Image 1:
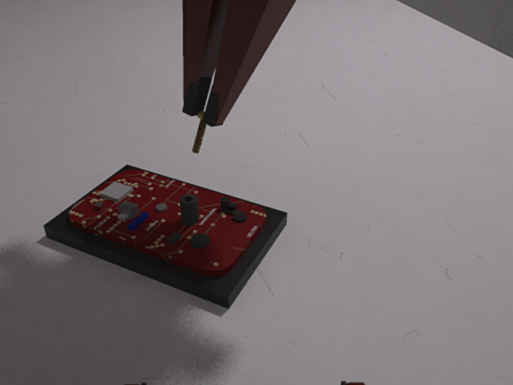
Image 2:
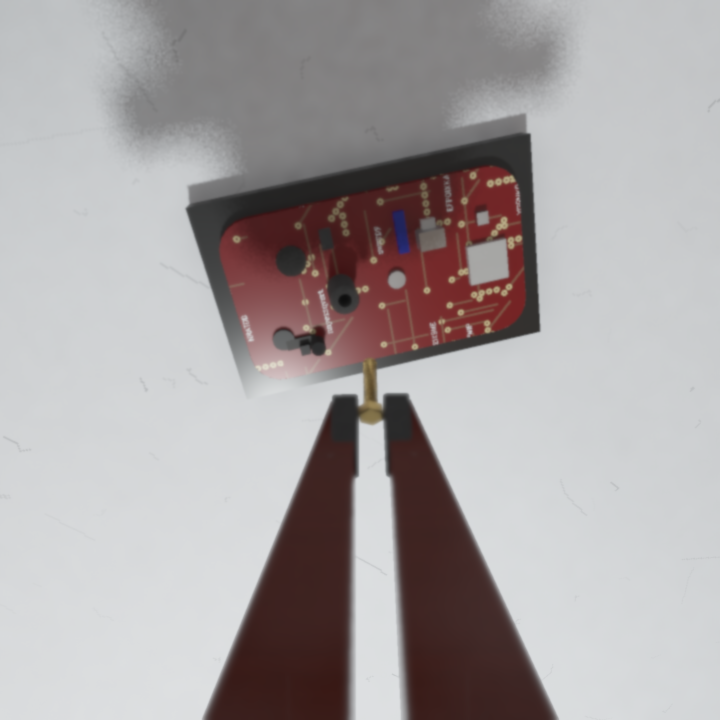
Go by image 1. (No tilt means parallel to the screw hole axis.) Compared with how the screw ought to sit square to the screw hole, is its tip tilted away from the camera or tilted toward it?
Toward it
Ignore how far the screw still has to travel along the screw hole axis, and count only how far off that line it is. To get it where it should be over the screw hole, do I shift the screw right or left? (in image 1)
left
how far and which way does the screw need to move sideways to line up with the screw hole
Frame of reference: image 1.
4.0 mm left
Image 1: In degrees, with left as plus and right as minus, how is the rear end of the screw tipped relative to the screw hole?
-17°
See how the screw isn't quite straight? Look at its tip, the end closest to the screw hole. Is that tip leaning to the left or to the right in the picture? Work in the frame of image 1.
Left
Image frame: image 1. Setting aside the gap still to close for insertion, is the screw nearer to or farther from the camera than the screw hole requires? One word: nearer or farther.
farther
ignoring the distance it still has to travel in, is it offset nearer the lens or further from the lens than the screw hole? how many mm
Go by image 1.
further from the lens, 9.3 mm
